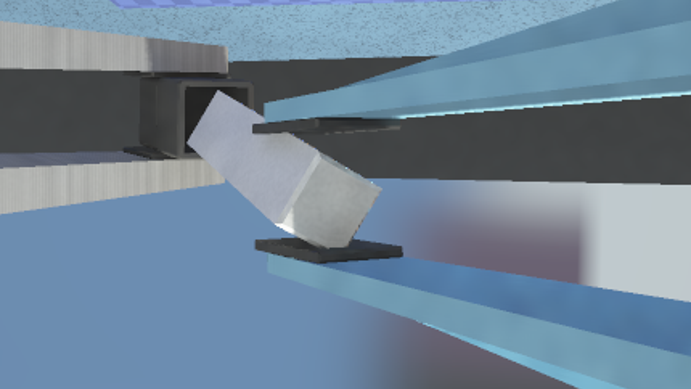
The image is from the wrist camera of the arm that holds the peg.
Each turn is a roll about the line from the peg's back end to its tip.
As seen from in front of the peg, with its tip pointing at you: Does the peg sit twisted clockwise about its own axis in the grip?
no
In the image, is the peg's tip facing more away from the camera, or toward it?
away
